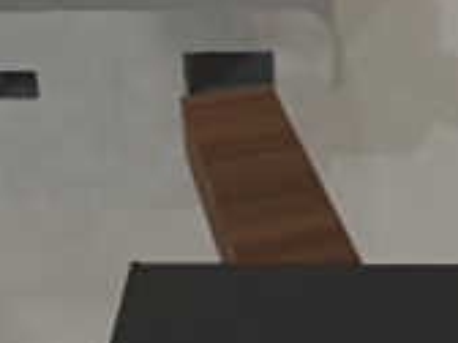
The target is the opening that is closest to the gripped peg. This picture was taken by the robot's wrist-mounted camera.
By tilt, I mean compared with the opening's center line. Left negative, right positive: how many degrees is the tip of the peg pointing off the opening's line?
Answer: -13°

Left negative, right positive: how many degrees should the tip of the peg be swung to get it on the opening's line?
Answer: 13°

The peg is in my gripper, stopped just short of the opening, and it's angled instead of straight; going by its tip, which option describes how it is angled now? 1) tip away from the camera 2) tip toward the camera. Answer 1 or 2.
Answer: 1
